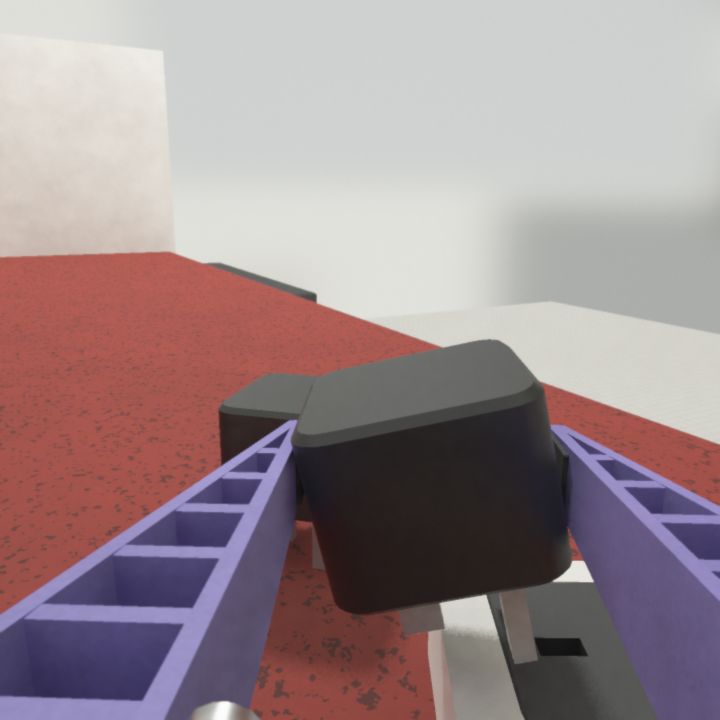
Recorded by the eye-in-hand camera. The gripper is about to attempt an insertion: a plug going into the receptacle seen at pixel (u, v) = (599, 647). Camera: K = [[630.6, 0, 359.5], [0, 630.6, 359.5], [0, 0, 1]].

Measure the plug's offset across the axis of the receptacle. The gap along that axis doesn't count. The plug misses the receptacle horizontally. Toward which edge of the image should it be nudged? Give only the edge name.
right
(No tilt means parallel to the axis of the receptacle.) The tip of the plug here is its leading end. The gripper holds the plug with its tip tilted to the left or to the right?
The tip is tilted to the right.
